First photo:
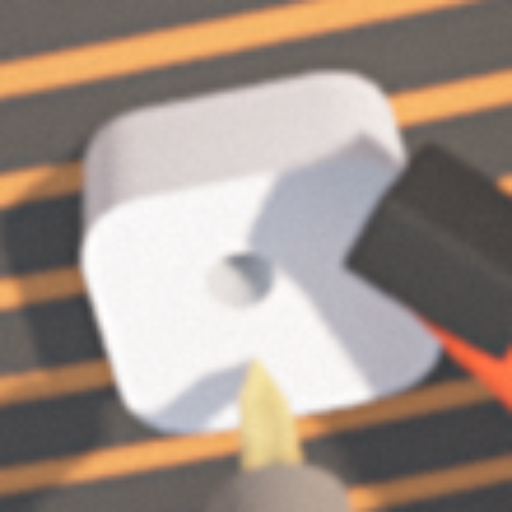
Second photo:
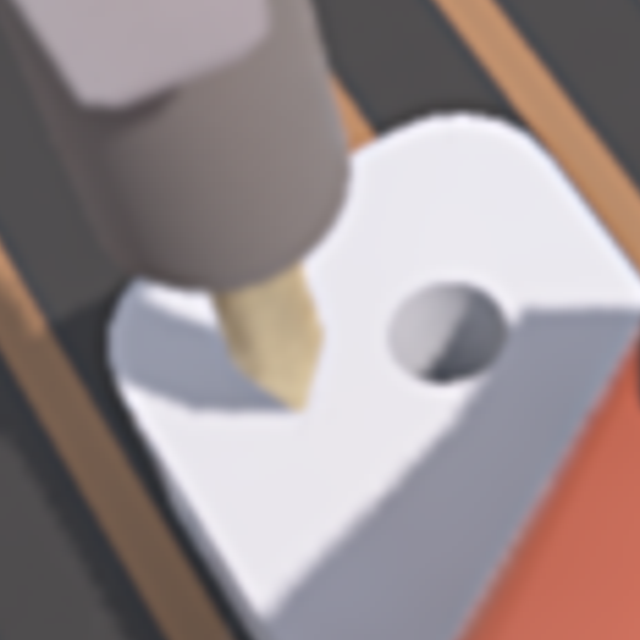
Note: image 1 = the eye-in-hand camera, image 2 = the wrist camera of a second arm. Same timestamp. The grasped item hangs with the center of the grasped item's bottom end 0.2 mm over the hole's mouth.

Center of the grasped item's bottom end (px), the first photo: (257, 358)
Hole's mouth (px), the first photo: (240, 281)
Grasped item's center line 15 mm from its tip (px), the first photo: (270, 458)
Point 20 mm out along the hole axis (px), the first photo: (255, 414)
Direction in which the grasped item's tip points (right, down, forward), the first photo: [-0.11, -0.36, 0.93]
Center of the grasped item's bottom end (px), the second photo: (300, 407)
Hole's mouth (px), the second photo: (447, 332)
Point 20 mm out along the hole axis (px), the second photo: (399, 132)
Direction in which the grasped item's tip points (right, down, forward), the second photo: [0.00, 0.54, 0.84]
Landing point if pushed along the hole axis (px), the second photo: (301, 408)
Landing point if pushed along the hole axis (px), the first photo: (257, 357)
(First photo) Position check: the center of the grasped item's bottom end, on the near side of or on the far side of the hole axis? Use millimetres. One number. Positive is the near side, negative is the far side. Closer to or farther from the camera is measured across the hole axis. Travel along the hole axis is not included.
-9
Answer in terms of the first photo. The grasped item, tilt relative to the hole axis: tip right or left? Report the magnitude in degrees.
0.4° left
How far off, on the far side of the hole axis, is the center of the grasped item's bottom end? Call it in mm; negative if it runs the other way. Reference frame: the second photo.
-2
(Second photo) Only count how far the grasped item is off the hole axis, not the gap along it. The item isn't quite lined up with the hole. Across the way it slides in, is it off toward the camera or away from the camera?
toward
